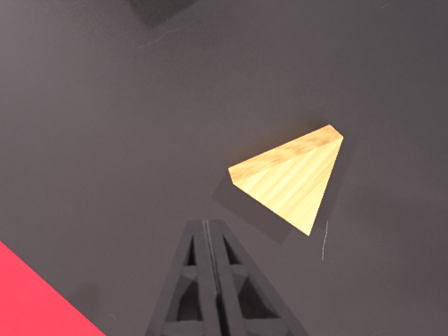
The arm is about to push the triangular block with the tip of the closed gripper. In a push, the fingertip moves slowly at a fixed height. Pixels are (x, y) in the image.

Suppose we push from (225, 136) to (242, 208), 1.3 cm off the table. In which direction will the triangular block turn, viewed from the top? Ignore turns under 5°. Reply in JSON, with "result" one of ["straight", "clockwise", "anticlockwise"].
{"result": "anticlockwise"}

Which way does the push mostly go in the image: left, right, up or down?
down
